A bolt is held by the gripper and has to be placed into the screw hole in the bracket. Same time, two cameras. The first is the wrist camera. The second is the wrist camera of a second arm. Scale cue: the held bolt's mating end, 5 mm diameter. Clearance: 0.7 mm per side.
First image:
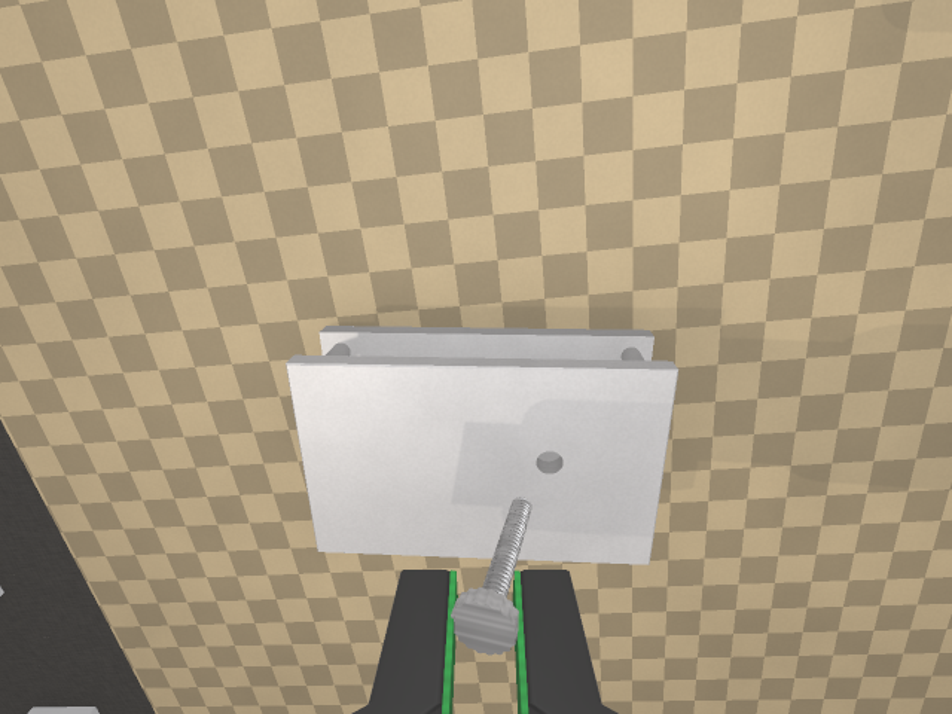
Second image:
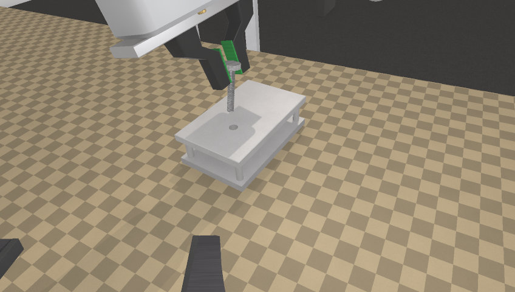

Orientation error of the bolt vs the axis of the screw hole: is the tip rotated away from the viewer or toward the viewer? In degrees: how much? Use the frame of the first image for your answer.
Away, 2°

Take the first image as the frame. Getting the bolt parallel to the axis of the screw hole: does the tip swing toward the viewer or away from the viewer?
Toward

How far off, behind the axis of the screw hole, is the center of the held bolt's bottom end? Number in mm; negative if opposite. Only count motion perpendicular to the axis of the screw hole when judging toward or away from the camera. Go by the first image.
6.2
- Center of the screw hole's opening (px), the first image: (549, 462)
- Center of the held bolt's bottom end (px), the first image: (521, 505)
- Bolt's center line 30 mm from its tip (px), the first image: (489, 609)
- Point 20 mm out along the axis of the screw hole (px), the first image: (555, 518)
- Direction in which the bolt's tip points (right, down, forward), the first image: [0.26, -0.36, 0.90]
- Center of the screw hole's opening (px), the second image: (233, 127)
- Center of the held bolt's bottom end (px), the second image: (230, 110)
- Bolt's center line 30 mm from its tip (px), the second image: (231, 69)
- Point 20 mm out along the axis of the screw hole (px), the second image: (230, 103)
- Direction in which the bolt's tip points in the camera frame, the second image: [-0.07, 0.86, 0.51]
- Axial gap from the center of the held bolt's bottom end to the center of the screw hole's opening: 7.6 mm
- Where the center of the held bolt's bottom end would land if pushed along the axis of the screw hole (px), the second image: (231, 119)
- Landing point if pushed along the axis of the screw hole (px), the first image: (521, 485)

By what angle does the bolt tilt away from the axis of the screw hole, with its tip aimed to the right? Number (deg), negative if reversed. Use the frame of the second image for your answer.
-8

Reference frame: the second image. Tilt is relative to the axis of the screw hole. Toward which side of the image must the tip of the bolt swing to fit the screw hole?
Right
